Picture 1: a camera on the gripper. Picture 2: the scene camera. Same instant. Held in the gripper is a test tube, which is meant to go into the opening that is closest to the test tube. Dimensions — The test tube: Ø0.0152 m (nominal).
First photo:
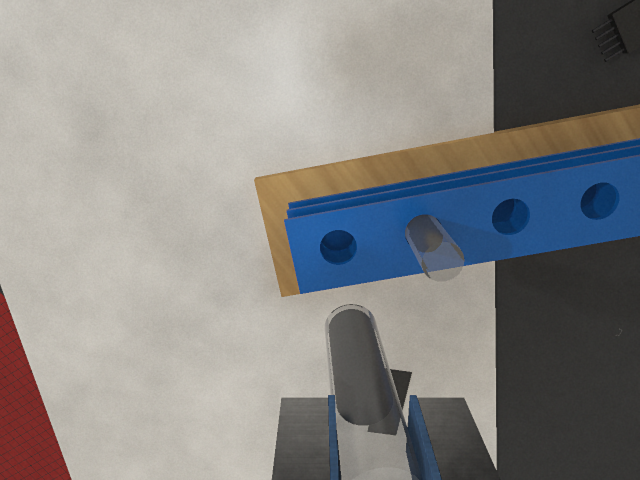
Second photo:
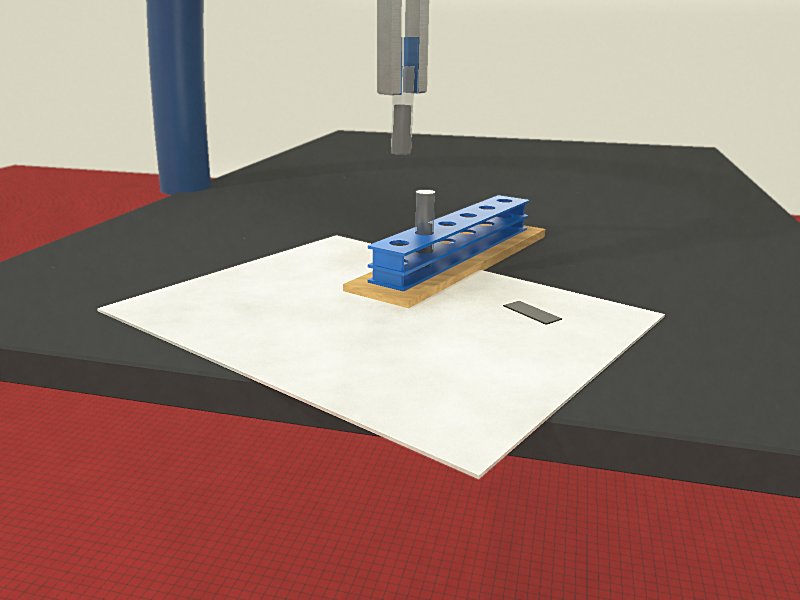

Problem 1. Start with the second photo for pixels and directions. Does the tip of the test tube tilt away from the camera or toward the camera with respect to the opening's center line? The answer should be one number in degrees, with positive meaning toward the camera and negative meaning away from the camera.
1
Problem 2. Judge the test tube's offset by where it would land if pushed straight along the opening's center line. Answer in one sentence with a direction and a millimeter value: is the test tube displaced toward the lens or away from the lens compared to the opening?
It is displaced 1 mm away from the lens.
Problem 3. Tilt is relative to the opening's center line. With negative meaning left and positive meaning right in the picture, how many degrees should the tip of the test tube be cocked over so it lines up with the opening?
2°
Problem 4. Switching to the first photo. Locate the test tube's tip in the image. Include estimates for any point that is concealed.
[350, 325]
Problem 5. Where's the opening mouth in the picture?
[338, 247]
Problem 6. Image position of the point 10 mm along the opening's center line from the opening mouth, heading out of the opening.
[339, 255]
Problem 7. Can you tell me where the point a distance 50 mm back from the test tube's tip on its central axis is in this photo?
[374, 451]
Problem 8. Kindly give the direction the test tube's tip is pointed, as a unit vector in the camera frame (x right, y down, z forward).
[-0.04, -0.33, 0.94]
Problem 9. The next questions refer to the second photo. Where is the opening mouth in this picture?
[399, 243]
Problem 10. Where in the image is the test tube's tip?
[400, 153]
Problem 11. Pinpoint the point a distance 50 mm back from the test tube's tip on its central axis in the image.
[403, 83]
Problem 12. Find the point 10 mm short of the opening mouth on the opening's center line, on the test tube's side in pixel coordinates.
[399, 230]
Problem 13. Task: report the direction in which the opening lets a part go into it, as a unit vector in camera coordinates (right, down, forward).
[-0.01, 0.93, 0.36]
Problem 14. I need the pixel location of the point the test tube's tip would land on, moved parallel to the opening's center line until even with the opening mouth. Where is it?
[399, 242]
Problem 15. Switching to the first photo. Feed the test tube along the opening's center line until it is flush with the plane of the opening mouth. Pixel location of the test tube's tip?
[340, 246]
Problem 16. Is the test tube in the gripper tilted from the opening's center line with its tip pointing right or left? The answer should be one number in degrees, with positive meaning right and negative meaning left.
-2
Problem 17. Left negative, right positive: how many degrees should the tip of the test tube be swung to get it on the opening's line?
2°
